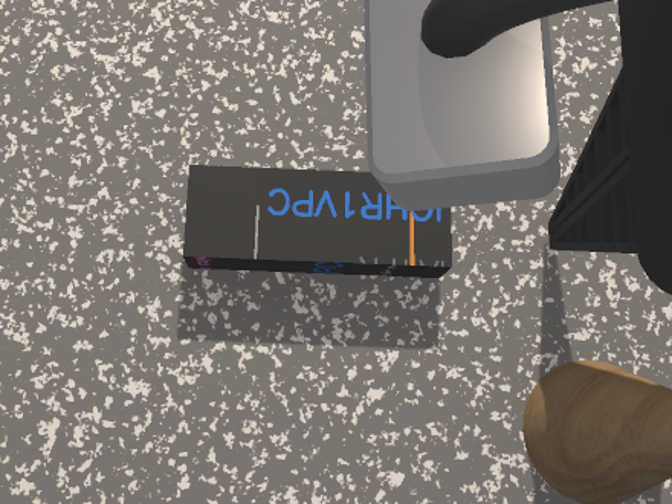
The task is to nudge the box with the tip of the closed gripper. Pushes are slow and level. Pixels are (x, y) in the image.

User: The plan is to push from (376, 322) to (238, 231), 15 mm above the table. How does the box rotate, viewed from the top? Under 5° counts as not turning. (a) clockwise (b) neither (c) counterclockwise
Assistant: a
